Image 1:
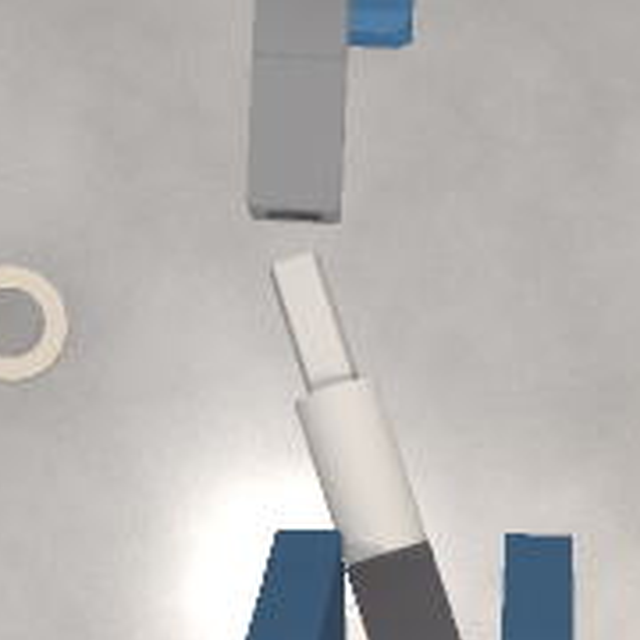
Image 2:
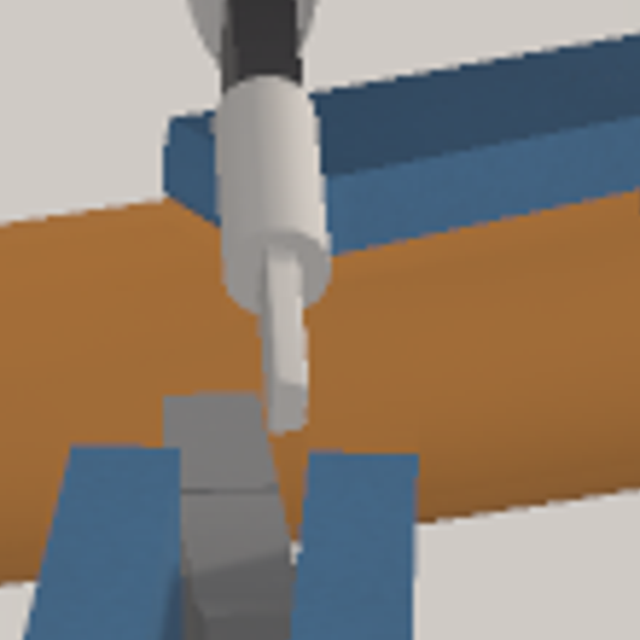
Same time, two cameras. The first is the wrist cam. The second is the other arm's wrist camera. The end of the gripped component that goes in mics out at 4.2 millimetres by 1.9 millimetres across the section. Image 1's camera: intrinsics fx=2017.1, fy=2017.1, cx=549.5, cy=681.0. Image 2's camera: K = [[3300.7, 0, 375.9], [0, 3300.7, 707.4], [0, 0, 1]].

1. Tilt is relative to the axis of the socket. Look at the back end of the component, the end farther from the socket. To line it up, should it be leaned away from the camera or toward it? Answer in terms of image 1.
Away

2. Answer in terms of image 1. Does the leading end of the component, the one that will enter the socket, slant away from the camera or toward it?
away

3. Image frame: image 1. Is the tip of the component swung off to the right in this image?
No.

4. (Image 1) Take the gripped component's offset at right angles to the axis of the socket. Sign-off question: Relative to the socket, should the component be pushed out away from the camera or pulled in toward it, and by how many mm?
Out away from the camera, 4.6 mm

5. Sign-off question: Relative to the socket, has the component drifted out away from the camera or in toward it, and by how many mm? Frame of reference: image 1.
In toward the camera, 4.6 mm

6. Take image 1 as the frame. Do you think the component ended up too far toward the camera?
Yes
